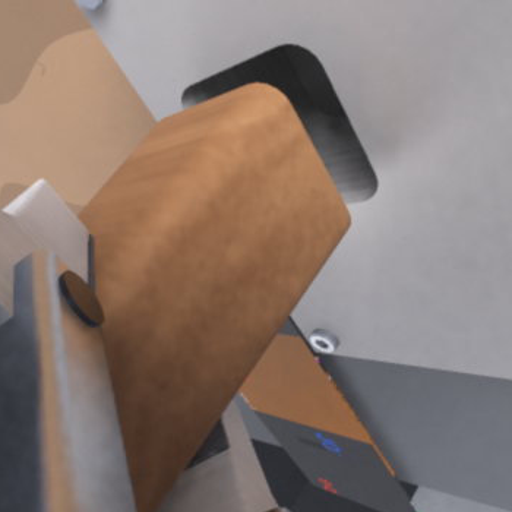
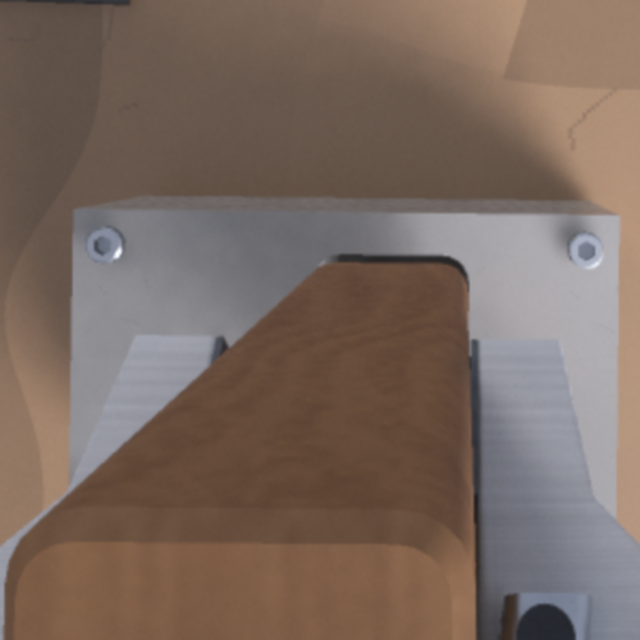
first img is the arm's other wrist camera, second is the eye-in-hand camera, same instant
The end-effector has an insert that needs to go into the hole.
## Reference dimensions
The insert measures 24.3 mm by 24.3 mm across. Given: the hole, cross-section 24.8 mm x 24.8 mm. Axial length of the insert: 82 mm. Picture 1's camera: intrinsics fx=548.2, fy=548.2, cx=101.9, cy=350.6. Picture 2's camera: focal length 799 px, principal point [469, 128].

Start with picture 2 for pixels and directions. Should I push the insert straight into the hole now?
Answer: Yes. It's lined up and straight, so slide it straight in.
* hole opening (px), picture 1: [273, 143]
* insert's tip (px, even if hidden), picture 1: [252, 170]
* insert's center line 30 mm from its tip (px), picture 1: [128, 329]
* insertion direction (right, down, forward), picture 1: [0.60, -0.76, 0.26]
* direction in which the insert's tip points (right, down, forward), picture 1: [0.60, -0.76, 0.26]
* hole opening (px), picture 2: [390, 332]
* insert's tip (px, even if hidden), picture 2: [387, 341]
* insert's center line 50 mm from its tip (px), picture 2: [333, 486]
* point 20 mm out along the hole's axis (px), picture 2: [377, 369]
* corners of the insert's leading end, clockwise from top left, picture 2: [316, 269], [459, 270], [458, 414], [314, 413]
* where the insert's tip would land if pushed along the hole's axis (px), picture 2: [390, 332]
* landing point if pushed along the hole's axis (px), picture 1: [273, 143]
